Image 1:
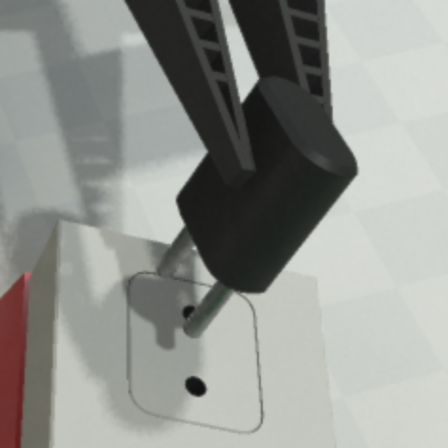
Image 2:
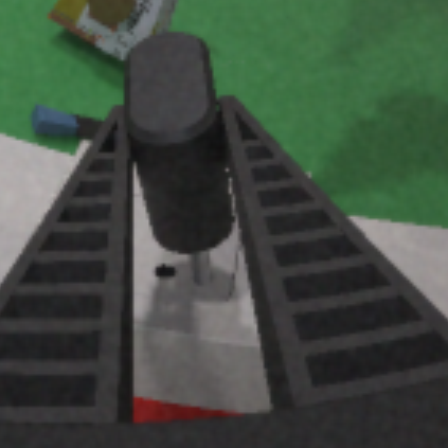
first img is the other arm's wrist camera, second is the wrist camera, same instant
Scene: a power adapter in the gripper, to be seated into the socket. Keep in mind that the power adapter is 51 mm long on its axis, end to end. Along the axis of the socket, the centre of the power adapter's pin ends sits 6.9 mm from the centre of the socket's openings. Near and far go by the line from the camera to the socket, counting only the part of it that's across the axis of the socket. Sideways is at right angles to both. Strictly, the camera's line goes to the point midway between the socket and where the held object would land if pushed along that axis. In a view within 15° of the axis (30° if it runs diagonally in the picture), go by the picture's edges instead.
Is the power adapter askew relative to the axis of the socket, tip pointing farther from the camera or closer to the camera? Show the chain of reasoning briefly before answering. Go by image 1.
If it were straight, the power adapter would be seen about 42° from end-on
It's seen about 61° from end-on
Its back end leans 61 - 42 = 19° farther from the camera, so its tip points closer to the camera
Answer: Closer
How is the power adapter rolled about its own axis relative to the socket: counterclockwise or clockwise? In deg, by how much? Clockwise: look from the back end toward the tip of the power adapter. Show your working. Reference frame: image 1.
Across its tip, its midline runs from [168, 300] to [183, 303]
Matched to the socket, that would run from [167, 298] to [184, 305]
So it's rolled about 12° counterclockwise
Answer: Counterclockwise, 12°
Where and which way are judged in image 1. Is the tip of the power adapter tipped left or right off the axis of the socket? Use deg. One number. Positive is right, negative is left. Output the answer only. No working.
-3
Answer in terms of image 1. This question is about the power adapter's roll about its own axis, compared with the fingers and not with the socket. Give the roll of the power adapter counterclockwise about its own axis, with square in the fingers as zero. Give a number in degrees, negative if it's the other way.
-1
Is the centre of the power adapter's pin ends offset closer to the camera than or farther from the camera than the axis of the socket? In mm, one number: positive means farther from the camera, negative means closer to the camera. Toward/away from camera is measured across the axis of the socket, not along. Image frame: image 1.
2.6
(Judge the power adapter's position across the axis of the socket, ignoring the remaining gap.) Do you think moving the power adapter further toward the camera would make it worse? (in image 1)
No
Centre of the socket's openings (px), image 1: [194, 349]
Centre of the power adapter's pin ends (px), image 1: [176, 301]
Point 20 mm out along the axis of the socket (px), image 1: [230, 298]
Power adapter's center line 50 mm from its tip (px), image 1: [307, 125]
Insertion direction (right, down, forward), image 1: [-0.27, 0.61, 0.75]
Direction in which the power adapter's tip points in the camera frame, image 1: [-0.46, 0.73, 0.51]
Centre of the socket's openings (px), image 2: [172, 246]
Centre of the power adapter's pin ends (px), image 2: [200, 245]
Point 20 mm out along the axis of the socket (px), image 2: [181, 179]
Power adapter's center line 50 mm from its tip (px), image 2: [168, 83]
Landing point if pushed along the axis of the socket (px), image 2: [197, 268]
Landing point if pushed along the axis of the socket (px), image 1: [164, 319]
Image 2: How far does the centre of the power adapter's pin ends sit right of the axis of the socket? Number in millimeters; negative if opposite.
6.3
